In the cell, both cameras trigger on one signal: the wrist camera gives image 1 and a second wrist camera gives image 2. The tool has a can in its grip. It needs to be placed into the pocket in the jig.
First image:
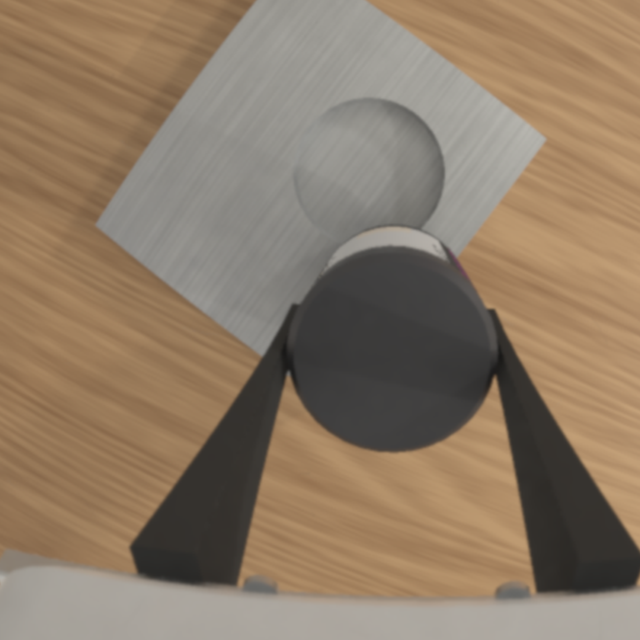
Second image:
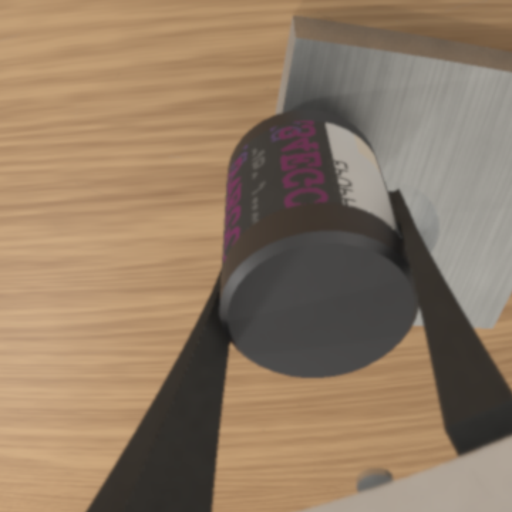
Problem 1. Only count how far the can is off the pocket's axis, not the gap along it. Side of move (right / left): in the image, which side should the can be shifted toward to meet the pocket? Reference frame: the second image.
Right

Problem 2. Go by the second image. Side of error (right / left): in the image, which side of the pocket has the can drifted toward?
Left

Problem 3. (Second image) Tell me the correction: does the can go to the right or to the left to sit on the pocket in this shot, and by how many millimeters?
To the right, 21.3 millimeters

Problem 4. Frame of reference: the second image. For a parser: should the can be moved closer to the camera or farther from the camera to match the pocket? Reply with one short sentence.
It should be moved farther from the camera.

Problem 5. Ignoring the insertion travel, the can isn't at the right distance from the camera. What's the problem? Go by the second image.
It's too close to the camera.

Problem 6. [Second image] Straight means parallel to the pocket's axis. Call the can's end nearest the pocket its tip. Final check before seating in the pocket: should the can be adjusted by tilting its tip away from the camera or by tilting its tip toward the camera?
It should be adjusted by tilting its tip 3° toward the camera.
